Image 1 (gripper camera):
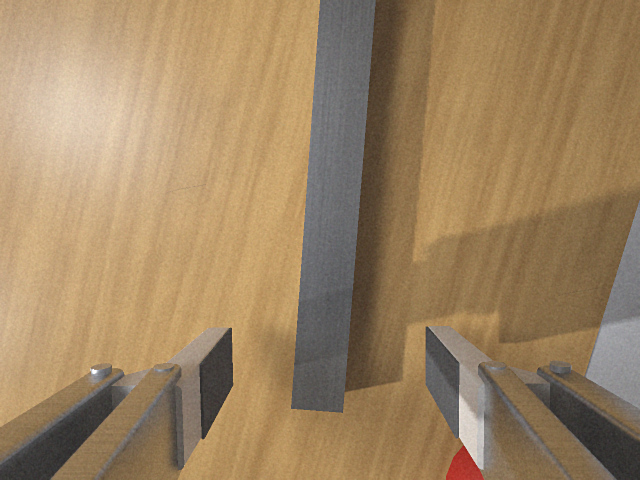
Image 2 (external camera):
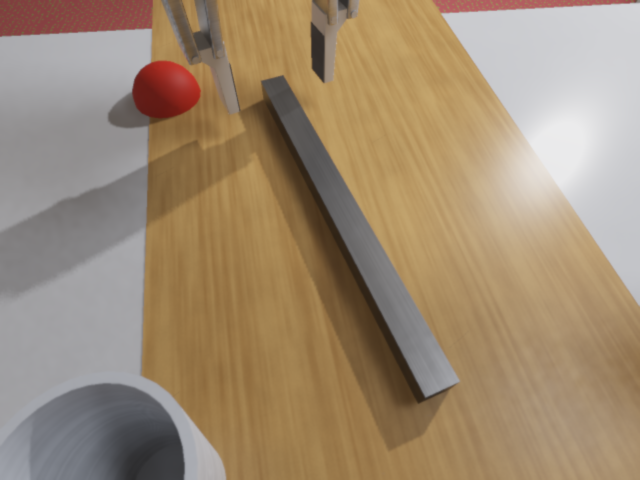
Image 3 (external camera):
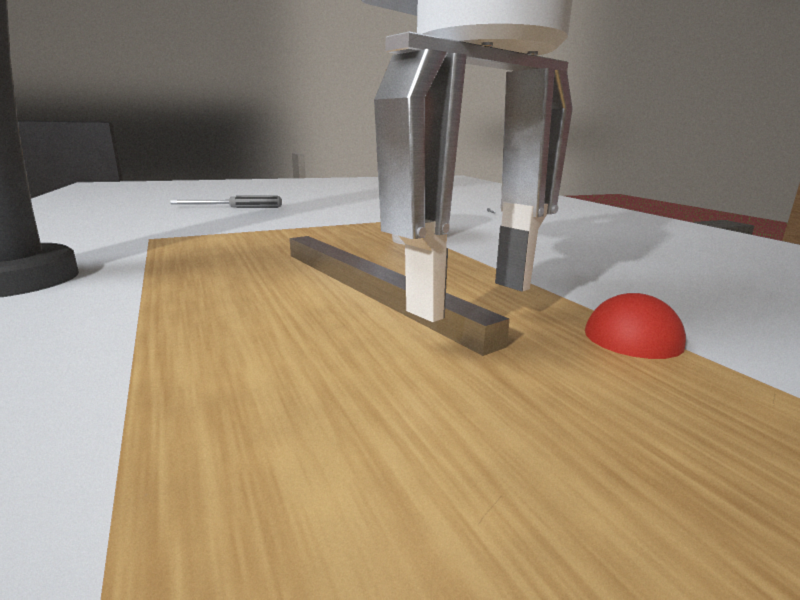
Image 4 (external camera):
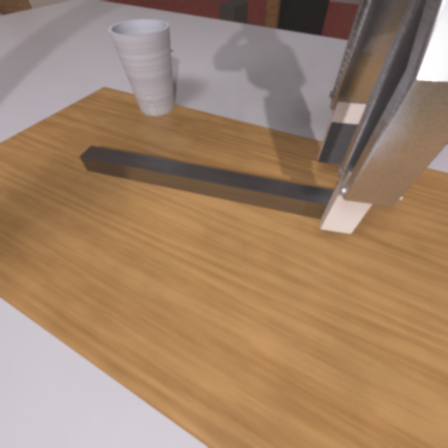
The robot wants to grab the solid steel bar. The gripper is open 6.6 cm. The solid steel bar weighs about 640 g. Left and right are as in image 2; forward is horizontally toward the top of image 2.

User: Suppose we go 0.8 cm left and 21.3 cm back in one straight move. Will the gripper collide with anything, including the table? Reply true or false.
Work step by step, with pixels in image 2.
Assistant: Path of the gripper's tip: (277, 89) to (232, 390)
Height above the table: 2.3 cm to 2.3 cm
After 18.9 cm, a finger hits the cup at (51, 389).
Answer: true
